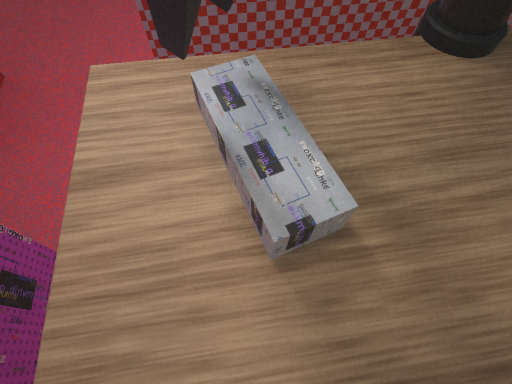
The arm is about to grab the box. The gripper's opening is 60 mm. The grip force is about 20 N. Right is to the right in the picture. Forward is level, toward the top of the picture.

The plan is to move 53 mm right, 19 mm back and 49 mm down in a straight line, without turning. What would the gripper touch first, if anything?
The box
